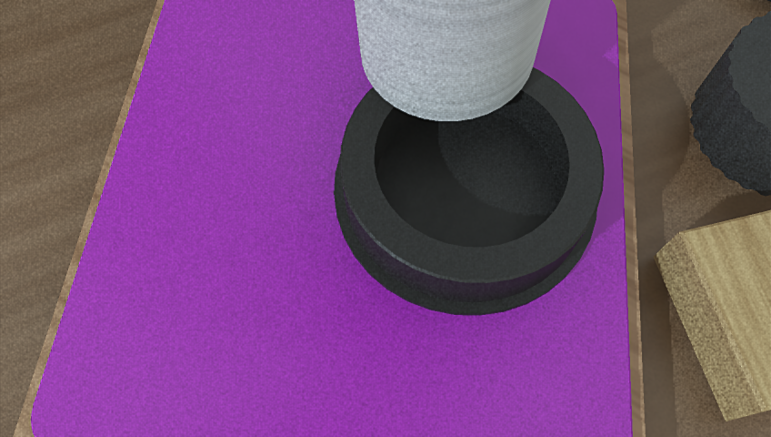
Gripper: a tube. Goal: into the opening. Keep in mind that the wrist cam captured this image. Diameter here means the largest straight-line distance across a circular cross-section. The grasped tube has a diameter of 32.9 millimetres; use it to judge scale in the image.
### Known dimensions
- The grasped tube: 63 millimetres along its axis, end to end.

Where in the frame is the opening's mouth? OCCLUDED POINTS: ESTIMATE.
(471, 156)

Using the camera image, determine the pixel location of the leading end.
(447, 47)

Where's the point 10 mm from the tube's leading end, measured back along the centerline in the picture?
(449, 10)

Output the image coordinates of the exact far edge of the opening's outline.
(482, 77)

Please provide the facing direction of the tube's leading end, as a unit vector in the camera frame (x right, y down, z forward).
[0.04, 0.41, 0.91]

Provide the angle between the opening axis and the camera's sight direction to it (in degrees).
30

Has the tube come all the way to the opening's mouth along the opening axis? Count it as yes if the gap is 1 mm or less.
Yes

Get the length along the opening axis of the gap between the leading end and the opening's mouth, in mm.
1

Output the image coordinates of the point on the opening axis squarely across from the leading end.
(471, 154)

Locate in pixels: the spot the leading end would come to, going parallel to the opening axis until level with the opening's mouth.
(446, 49)

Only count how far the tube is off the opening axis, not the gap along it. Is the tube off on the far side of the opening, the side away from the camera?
Yes

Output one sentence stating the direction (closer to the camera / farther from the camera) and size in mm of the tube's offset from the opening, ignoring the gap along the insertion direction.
The tube is 22 mm farther from the camera.

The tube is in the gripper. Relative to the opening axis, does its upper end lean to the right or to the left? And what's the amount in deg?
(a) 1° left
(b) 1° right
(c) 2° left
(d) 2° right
c

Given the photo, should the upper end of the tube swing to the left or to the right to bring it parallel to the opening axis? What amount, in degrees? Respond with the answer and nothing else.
2° right

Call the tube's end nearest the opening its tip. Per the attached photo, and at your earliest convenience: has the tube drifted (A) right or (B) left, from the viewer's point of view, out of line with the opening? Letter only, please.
B

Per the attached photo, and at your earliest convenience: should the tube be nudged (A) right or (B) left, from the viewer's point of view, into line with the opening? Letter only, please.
A
